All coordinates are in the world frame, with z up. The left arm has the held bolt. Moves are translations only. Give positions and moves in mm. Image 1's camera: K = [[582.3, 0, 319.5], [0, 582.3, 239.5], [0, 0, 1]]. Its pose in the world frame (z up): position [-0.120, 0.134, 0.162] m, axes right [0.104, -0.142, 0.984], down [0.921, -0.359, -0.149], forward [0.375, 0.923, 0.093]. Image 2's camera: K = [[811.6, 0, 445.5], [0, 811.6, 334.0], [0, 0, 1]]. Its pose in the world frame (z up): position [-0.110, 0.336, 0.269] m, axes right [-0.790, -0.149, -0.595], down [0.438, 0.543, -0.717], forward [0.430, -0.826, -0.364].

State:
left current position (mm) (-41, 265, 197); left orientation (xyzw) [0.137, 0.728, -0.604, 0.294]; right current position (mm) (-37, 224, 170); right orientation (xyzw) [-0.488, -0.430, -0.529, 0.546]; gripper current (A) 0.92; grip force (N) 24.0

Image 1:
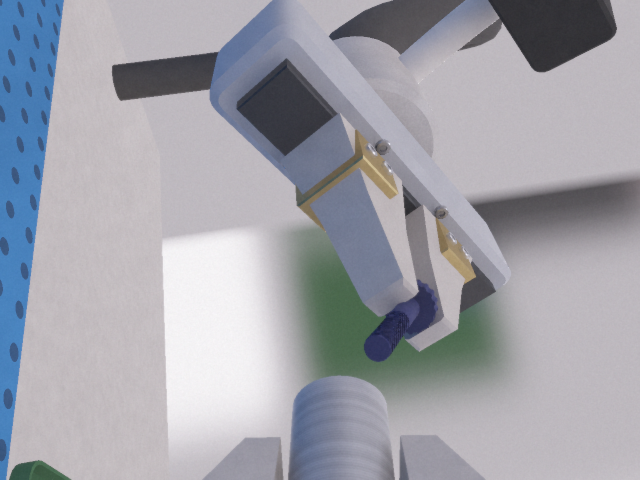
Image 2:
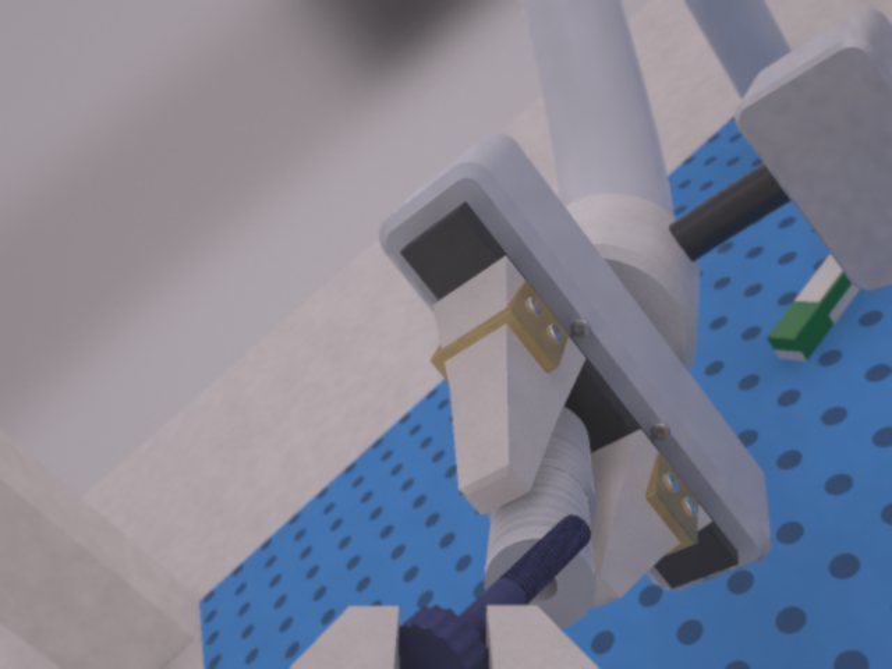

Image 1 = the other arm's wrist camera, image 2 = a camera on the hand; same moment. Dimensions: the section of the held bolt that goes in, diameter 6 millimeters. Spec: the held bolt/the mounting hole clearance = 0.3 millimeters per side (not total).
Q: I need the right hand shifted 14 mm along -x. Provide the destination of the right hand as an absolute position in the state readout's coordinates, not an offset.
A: (-51, 224, 170)
